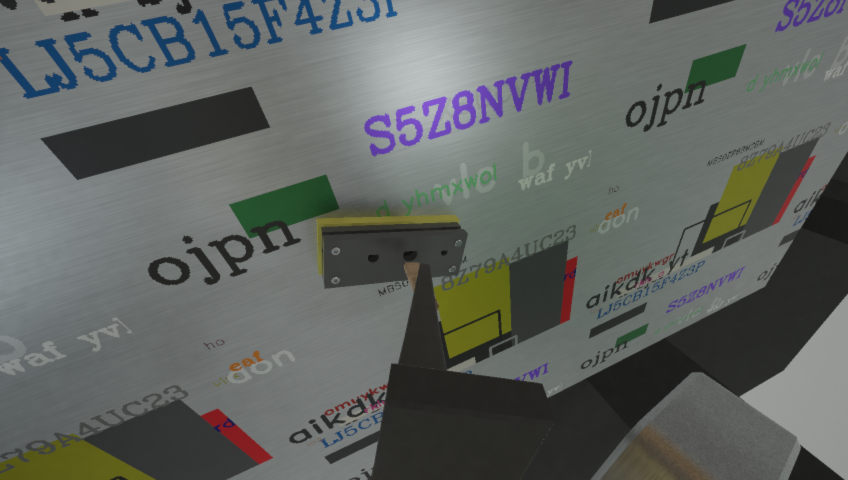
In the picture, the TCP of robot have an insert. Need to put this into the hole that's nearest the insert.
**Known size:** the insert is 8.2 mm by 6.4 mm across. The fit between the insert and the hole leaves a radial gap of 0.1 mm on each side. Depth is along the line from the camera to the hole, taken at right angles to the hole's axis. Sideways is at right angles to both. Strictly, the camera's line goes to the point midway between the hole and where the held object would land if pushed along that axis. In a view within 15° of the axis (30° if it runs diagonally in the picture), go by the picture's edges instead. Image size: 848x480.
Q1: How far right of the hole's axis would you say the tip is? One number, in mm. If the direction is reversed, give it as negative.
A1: -2
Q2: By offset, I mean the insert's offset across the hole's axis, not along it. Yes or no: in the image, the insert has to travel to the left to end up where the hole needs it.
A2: No
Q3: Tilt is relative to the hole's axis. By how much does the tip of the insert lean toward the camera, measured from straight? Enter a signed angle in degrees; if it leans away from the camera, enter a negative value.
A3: -7°
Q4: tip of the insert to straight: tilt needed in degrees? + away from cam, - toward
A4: -7°
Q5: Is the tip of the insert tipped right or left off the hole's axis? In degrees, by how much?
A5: 3° right
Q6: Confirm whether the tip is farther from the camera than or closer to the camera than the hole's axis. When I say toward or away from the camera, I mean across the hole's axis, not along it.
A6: closer
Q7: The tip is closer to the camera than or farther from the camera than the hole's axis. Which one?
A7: closer
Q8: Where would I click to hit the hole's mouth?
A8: (410, 254)
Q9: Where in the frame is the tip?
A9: (411, 266)
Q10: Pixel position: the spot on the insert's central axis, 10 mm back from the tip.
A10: (416, 276)
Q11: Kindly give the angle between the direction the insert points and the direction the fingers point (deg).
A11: 16
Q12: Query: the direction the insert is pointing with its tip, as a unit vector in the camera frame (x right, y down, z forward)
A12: [-0.26, -0.45, 0.86]
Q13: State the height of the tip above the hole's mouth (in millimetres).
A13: 11
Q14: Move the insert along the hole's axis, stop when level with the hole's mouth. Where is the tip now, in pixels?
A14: (405, 255)
